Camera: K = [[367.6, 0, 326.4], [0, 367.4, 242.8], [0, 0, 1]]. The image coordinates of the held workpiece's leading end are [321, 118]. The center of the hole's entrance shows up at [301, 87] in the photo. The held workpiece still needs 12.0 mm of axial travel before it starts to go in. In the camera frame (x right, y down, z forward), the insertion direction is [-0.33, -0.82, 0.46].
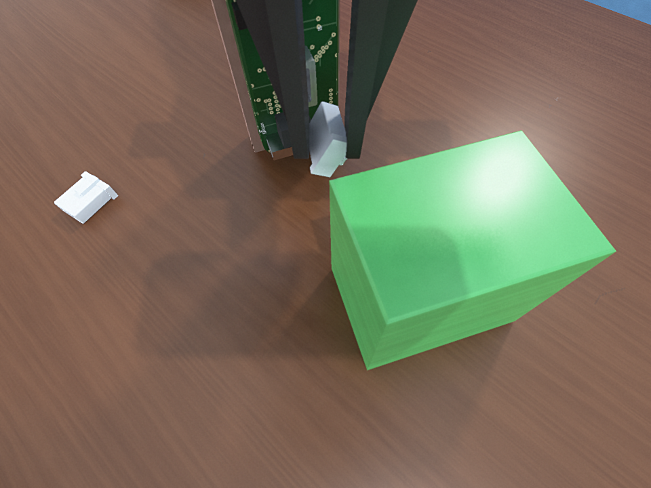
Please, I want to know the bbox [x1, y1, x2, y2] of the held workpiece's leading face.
[304, 100, 338, 135]
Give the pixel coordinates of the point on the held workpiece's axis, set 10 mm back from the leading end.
[328, 146]
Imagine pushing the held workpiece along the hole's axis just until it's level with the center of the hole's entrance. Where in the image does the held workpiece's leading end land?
[307, 90]
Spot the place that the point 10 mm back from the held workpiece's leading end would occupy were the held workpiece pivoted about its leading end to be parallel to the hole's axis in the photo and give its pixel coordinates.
[334, 145]
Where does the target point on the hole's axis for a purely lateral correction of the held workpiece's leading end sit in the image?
[315, 116]
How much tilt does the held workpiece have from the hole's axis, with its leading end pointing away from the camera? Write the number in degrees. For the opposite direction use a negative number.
+3
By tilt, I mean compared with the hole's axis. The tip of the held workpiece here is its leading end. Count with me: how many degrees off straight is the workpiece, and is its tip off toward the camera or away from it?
3 degrees, away from the camera.
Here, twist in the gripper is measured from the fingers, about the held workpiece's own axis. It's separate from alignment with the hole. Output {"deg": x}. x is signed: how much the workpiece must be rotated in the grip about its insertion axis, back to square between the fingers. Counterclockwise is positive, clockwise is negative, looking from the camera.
{"deg": 27}
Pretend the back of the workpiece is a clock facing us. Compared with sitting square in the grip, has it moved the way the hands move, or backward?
It has moved the way the hands move, 27°.
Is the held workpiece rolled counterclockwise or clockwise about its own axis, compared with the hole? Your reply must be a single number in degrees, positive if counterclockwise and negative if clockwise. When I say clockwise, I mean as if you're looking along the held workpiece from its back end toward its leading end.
-29
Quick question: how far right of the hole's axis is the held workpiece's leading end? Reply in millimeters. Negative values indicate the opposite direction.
+1
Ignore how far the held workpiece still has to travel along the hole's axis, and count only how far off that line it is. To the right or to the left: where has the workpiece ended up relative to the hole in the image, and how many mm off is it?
To the right, 1 mm
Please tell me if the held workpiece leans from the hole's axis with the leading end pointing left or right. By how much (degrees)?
8 degrees right
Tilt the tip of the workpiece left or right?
Left
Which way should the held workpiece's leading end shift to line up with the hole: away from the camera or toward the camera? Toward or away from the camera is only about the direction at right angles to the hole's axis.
Toward
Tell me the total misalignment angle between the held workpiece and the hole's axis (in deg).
9
